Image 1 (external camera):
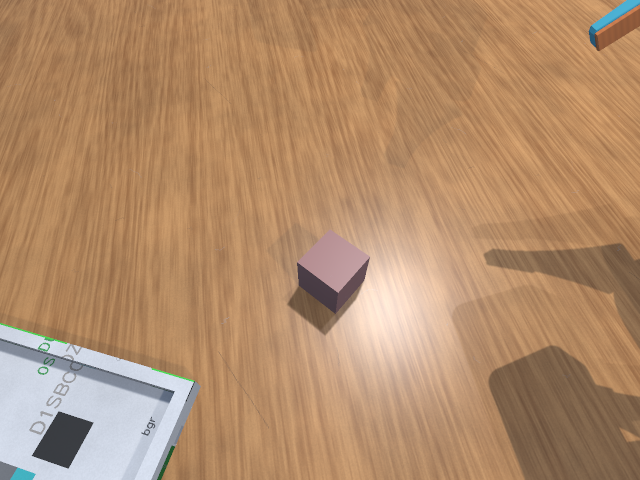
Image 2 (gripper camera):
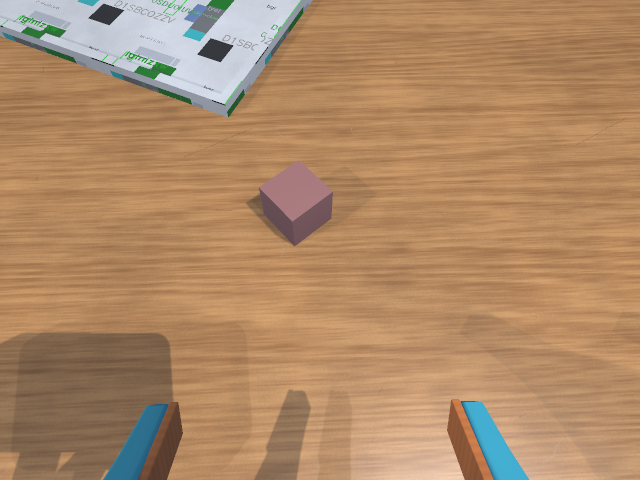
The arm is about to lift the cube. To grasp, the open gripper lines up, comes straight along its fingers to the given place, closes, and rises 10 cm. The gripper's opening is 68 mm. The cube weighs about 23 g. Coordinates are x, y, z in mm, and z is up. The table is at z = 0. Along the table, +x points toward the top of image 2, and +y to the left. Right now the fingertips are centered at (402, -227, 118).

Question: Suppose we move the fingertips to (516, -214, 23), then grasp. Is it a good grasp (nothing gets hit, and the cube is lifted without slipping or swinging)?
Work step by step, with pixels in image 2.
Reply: Open fingertips: (231, 219) and (353, 218)
Their height above the table: 23 mm
Way in: clear.
The fingers overlap it by 8 mm from their tips.
They only catch its edge, so the first finger pushes it aside.
Answer: No
